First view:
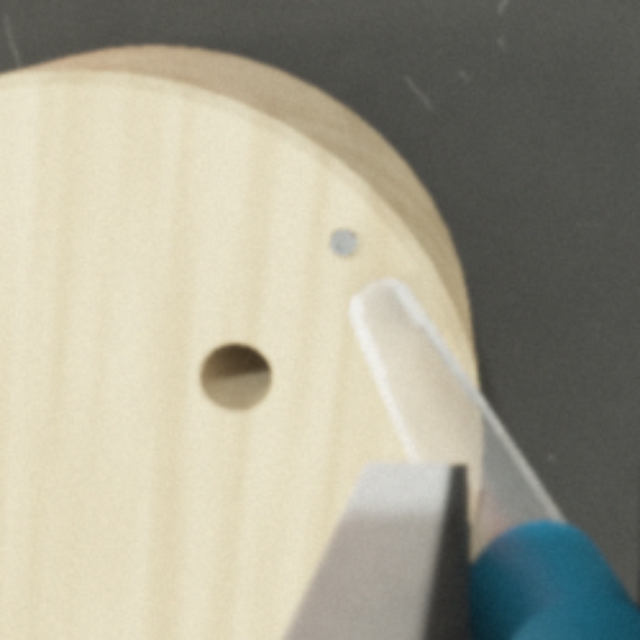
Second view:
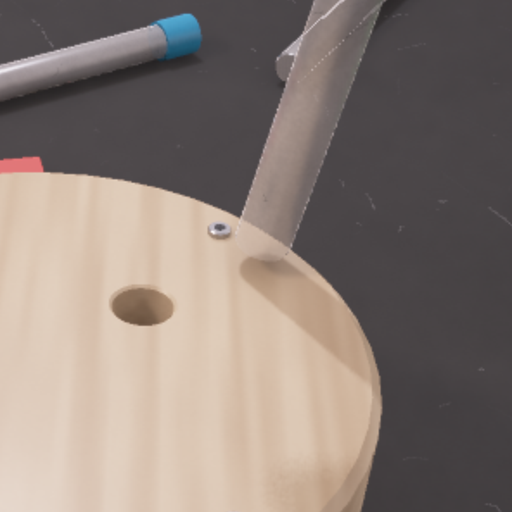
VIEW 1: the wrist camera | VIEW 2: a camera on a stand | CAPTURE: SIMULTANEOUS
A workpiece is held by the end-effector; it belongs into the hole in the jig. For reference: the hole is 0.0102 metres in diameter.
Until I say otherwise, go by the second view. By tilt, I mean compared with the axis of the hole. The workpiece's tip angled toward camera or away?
toward
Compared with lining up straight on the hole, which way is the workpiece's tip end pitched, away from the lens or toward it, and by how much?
Toward the lens, 3°
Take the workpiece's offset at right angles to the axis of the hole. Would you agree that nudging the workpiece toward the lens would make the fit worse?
No
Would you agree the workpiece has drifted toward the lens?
No
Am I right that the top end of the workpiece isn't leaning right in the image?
No
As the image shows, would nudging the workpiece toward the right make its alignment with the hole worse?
Yes
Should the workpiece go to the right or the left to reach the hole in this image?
The left
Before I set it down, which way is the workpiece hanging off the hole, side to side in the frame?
Right
